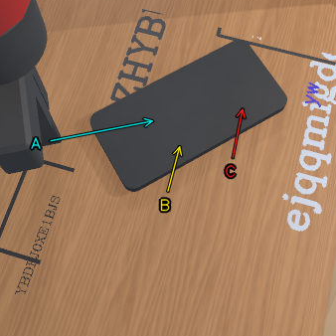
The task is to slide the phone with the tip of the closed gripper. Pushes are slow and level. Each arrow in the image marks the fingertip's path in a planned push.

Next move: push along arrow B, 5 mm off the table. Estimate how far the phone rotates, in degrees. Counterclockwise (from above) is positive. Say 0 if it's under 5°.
-11
